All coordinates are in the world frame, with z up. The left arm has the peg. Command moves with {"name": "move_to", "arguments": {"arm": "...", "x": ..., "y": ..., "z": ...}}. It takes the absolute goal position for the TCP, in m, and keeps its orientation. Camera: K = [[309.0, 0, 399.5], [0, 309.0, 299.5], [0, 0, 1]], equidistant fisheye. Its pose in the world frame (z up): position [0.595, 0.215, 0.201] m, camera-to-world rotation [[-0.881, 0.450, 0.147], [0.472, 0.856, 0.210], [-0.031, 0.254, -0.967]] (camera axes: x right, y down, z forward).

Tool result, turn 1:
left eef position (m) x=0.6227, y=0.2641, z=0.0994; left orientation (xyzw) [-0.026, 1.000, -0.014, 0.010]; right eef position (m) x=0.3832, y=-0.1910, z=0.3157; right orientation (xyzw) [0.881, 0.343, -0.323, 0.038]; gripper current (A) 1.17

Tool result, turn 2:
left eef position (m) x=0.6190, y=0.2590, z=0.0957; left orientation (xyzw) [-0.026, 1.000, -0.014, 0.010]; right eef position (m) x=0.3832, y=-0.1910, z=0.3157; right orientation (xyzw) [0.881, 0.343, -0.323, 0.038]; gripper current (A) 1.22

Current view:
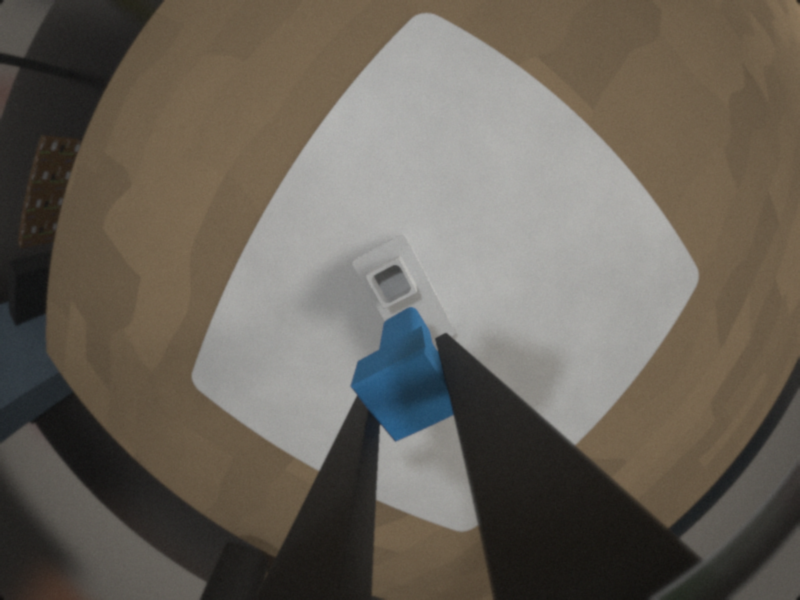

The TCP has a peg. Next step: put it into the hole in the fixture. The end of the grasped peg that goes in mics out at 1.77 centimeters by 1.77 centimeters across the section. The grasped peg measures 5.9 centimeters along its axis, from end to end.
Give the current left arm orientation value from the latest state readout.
[-0.026, 1.000, -0.014, 0.010]
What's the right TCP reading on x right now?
0.3832 m
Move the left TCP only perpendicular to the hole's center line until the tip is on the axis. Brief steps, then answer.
Now at x=0.6190, y=0.2590, z=0.0957
Move by x=0.0013, y=-0.0168, z=0.0000
x: 0.6190 + 0.0013 = 0.6203
y: 0.2590 - 0.0168 = 0.2422
z: 0.0957 + 0.0000 = 0.0957
Final answer: {"name": "move_to", "arguments": {"arm": "left", "x": 0.6203, "y": 0.2422, "z": 0.0957}}
